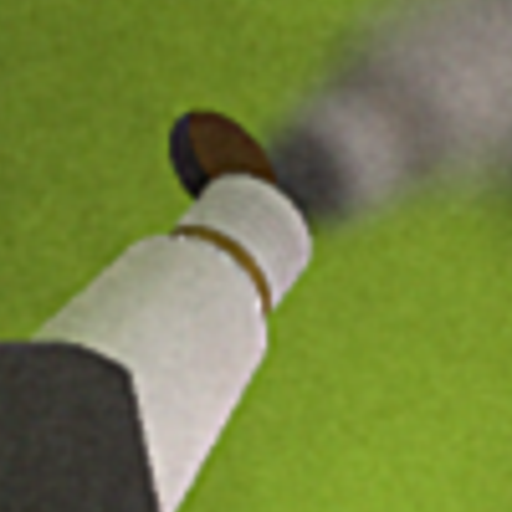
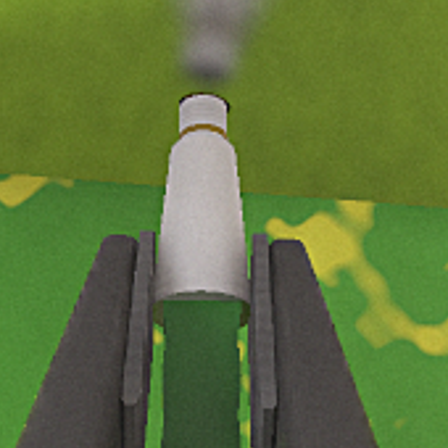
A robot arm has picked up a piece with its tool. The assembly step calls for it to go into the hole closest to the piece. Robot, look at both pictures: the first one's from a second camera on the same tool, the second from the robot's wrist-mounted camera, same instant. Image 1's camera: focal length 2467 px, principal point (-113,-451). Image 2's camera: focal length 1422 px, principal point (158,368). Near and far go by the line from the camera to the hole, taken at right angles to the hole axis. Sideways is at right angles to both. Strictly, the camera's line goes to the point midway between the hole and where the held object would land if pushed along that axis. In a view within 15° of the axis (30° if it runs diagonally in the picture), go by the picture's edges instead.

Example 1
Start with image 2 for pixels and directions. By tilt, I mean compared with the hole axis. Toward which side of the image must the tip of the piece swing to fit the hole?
Right
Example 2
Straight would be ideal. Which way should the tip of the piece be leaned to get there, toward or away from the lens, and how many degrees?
Toward the lens, 5°
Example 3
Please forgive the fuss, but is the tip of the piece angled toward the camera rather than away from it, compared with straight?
No
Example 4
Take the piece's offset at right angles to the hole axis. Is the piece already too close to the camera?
Yes
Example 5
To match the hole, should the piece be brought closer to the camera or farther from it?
Farther
